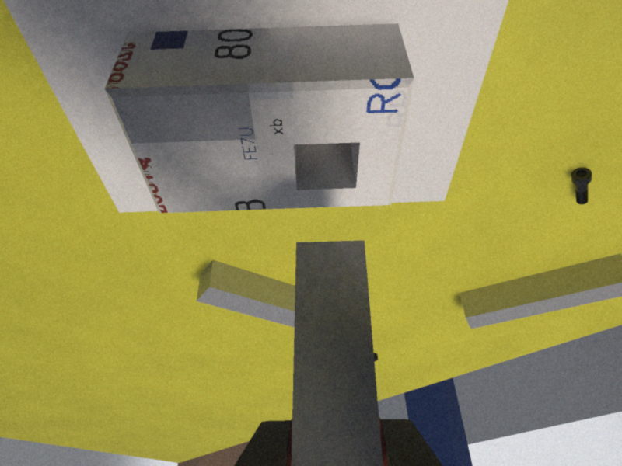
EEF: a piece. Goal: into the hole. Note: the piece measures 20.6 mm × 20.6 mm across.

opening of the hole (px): (326, 167)
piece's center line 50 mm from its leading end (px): (335, 424)
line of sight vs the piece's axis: 58 degrees
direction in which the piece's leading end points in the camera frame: [0.00, -0.82, 0.58]
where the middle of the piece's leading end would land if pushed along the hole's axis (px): (326, 192)
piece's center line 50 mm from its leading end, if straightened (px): (341, 421)
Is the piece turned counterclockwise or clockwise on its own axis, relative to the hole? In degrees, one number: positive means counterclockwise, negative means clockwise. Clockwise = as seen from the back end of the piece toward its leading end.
2
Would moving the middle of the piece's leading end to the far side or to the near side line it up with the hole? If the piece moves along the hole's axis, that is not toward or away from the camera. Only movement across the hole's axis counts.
near side
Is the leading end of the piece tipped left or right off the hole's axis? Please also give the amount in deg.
right, 2 degrees
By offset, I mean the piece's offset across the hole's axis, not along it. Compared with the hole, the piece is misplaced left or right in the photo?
Left
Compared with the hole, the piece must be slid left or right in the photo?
Right
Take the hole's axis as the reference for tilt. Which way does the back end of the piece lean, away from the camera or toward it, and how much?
Away from the camera, 3 degrees.
